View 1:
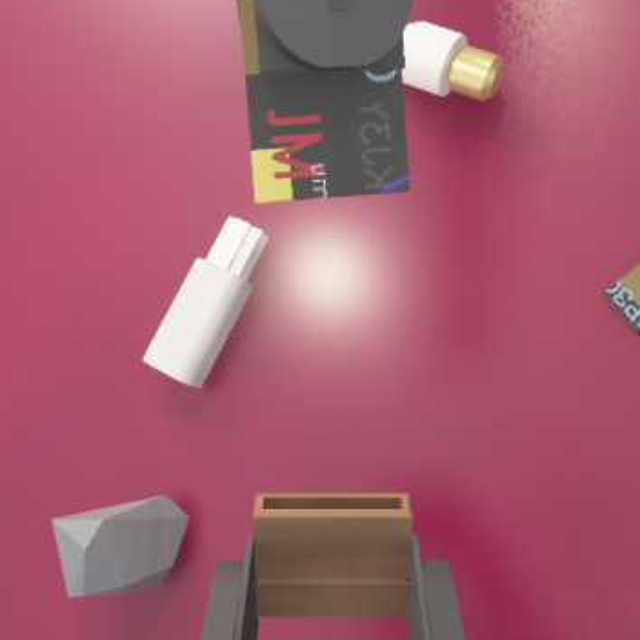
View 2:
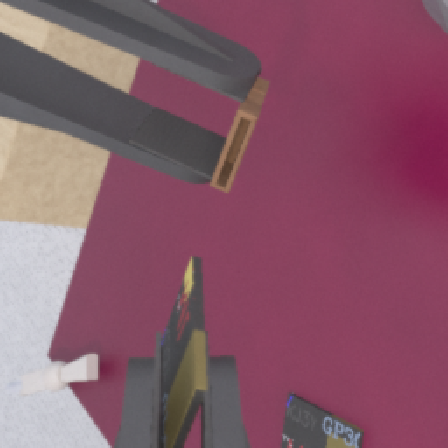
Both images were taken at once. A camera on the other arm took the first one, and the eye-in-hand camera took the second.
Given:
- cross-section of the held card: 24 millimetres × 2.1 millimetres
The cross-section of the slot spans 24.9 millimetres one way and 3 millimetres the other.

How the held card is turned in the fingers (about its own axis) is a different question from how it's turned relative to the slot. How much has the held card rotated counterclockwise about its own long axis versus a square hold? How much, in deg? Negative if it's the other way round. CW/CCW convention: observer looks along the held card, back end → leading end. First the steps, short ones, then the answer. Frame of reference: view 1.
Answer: Across its leading end, its midline runs from x=256, y=202 to x=409, y=191
Square in the fingers, that would run from x=256, y=203 to x=404, y=190
So it's rolled about 16° clockwise
Answer: -16
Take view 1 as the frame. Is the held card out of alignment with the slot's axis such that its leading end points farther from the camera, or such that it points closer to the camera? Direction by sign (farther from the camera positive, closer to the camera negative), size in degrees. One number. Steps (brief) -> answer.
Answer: If it were straight, the held card would be seen about 73° from end-on
It's seen about 87° from end-on
Its back end leans 87 - 73 = 14° farther from the camera, so its leading end points closer to the camera
Answer: -14
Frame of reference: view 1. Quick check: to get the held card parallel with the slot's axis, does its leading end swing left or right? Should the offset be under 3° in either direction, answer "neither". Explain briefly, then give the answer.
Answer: Leading end at x=332, y=197
10 mm back along its center line: x=327, y=132
If it were straight, that would be at x=332, y=134
The difference has a component of 4.9 px left
At about 6.52 px/mm, that's 4.9 / 6.52 = 0.8 mm
Its back end leans asin(0.8 / 10) = 5° that way, so its leading end points right
Answer: Left
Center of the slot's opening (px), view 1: x=332, y=503
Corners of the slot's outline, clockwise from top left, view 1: x=264, y=497, x=401, y=497, x=402, y=509, x=262, y=509
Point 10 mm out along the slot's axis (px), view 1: x=332, y=456
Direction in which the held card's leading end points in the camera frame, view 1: [0.08, 1.00, 0.05]
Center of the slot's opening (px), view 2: x=233, y=153
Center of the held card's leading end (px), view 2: x=181, y=299
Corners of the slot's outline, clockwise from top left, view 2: x=241, y=116, x=251, y=120, x=225, y=188, x=215, y=184
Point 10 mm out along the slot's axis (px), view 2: x=226, y=173
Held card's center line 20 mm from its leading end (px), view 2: x=181, y=378
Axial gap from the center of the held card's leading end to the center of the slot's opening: 57.6 mm
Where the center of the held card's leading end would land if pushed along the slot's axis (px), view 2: x=233, y=153
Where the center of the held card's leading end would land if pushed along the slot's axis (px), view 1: x=332, y=503
